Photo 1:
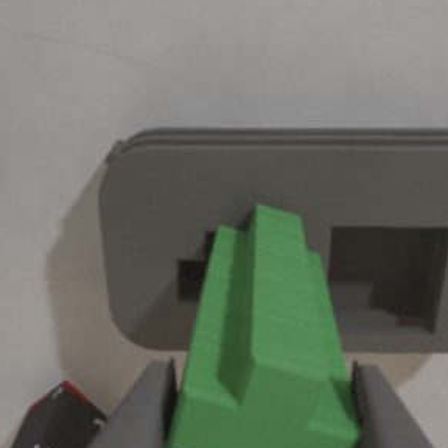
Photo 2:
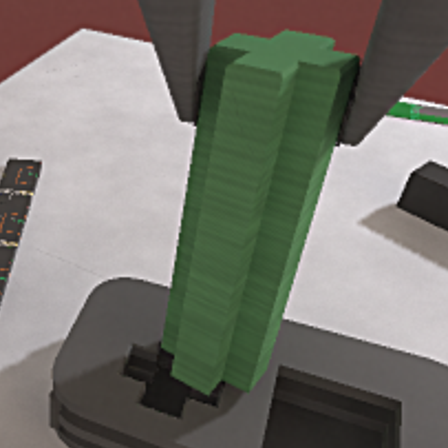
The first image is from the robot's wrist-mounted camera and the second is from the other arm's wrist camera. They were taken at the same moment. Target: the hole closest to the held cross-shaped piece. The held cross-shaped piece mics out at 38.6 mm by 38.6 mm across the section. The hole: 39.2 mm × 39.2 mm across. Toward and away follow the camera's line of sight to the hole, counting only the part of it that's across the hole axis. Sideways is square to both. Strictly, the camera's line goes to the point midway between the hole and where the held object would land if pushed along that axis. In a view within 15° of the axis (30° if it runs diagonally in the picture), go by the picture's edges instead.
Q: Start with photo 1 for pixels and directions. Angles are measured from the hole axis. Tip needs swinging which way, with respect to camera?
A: Toward the camera.
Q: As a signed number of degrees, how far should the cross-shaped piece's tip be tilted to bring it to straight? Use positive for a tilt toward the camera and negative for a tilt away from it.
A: +5.1°
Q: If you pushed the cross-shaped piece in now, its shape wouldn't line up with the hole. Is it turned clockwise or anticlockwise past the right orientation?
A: It's turned clockwise past it.
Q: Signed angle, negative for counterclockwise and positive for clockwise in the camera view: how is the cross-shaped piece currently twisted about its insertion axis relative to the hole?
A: 15.9°
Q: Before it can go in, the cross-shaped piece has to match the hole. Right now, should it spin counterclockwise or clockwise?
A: counterclockwise
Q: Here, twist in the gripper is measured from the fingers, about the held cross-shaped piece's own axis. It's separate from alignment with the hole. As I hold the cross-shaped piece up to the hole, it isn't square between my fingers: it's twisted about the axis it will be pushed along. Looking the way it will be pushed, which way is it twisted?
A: Clockwise
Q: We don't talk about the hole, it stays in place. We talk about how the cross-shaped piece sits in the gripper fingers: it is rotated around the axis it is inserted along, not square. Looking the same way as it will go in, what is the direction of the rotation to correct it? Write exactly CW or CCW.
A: CCW
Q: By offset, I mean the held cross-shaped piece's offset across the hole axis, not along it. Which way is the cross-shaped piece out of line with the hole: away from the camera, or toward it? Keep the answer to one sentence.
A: It is out of line toward the camera.
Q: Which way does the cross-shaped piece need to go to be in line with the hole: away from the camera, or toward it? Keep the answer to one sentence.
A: It needs to go away from the camera.
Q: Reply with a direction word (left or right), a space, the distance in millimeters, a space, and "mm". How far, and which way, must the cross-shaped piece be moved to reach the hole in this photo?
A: left 13 mm
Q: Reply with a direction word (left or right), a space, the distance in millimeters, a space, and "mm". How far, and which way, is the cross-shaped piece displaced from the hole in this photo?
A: right 13 mm
